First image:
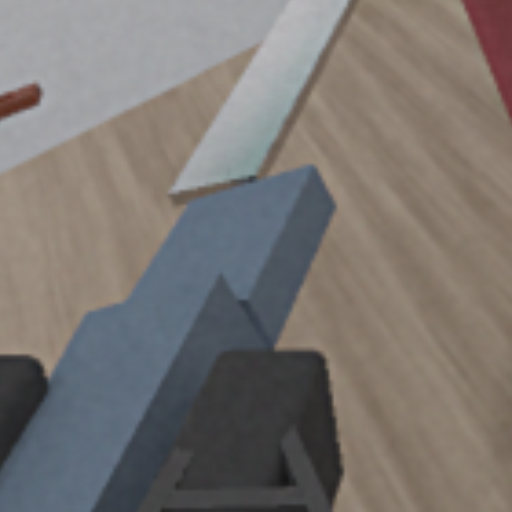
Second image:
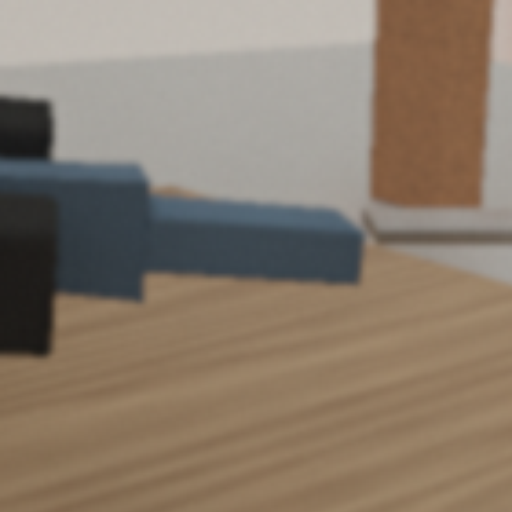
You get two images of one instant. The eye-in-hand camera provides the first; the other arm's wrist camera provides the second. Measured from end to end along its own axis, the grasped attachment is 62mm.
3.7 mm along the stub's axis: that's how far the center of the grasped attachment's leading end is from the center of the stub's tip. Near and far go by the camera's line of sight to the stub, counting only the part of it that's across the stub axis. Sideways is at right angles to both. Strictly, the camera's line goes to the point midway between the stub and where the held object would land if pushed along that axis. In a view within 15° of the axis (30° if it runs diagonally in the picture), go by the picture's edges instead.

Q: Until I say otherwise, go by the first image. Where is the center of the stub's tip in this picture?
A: (214, 191)

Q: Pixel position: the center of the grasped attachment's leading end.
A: (263, 203)

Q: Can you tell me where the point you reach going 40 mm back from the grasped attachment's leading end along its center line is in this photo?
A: (116, 475)

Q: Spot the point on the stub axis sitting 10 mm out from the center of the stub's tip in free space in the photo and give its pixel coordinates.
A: (181, 248)

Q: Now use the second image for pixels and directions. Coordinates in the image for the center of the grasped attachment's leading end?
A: (348, 246)

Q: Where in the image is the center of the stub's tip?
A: (369, 226)

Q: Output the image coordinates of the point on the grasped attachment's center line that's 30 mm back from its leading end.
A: (88, 228)

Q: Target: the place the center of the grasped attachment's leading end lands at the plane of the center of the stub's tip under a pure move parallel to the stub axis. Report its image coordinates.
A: (379, 245)

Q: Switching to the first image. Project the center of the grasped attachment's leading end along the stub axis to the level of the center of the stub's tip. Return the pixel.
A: (274, 182)

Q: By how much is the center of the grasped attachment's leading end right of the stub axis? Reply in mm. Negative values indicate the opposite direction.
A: 5.5

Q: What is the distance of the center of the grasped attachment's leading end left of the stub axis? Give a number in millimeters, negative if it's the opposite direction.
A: -5.5

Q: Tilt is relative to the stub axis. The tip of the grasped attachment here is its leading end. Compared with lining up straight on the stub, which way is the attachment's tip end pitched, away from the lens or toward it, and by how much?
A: Away from the lens, 6°

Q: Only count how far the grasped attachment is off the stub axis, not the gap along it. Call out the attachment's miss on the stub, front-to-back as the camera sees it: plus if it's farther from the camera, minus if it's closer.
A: -4.8 mm

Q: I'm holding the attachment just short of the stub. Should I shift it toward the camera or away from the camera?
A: I should shift it away from the camera.

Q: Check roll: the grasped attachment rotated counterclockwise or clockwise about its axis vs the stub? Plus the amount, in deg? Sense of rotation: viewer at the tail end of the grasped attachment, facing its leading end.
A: counterclockwise, 3 degrees

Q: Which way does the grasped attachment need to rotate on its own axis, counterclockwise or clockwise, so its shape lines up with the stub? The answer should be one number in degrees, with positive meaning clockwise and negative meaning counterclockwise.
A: 3

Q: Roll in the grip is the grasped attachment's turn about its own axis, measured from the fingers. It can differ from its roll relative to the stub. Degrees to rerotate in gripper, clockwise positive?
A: +18°

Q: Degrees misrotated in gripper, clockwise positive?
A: -18°
